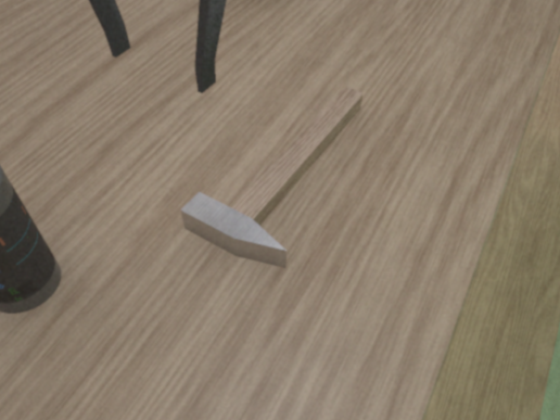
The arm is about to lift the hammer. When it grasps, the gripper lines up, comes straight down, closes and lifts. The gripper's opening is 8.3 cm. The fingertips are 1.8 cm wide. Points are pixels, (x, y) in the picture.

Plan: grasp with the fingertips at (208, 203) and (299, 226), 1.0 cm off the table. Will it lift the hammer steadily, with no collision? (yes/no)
no
